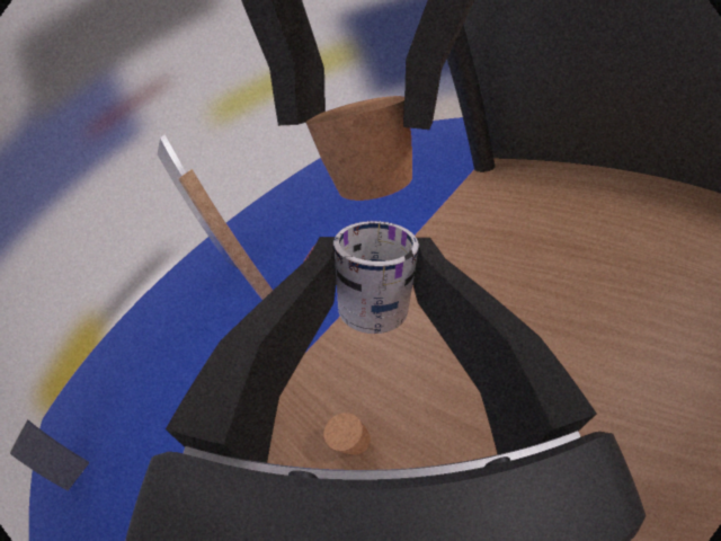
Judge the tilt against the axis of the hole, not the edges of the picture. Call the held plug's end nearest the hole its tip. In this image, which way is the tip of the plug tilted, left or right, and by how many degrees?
Right, 14 degrees

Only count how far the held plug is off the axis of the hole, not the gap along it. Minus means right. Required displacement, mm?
-1 mm

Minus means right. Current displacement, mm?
1 mm

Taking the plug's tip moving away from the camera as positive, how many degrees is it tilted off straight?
5°

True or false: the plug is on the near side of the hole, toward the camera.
True

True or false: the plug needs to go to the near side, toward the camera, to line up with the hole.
False
